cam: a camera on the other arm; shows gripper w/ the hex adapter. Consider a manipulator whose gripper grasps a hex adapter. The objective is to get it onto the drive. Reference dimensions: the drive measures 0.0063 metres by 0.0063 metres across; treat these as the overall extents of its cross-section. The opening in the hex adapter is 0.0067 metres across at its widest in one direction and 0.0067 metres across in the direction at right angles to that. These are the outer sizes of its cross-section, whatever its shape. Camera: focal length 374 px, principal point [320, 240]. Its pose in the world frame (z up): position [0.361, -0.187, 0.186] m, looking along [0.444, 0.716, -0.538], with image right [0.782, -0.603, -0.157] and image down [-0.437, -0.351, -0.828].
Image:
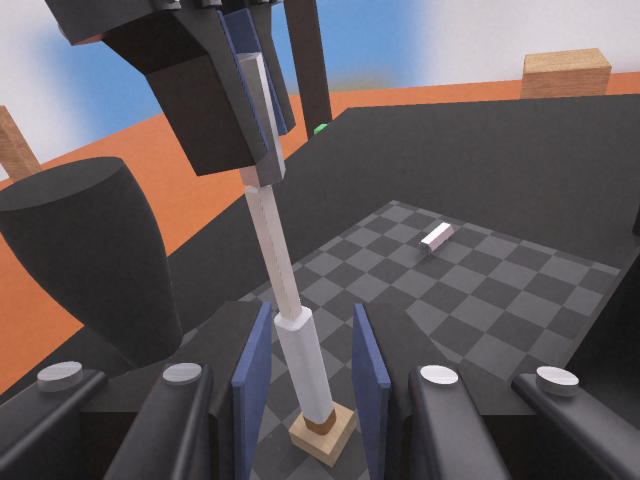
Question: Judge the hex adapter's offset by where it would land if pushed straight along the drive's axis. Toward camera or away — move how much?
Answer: 1.4 mm away from the camera.
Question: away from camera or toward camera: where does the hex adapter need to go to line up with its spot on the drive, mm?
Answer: away from camera, 1.4 mm
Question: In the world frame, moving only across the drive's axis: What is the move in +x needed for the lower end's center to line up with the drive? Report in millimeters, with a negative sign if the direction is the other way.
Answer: -2.1
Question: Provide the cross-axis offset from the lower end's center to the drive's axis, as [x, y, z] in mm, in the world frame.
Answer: [-2.1, 2.5, 0.0]
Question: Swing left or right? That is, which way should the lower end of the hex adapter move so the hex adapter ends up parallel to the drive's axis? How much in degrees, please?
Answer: 0°
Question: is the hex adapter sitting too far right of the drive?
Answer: yes
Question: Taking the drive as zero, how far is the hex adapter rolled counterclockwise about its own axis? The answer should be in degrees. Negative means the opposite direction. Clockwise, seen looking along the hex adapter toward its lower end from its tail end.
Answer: 0
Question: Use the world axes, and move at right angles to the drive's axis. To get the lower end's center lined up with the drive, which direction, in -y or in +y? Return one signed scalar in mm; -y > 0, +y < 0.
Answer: -2.5
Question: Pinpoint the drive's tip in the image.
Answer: [256, 184]
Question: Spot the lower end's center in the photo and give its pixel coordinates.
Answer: [264, 177]
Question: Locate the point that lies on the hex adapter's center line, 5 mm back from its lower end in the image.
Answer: [261, 162]
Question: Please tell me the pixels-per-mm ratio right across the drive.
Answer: 3.2
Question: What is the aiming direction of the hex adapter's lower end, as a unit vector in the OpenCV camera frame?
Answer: [0.14, 0.80, 0.59]
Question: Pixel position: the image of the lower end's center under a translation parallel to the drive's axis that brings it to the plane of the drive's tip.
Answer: [266, 184]
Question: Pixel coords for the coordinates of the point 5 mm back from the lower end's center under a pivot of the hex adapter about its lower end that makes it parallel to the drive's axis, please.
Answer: [260, 162]
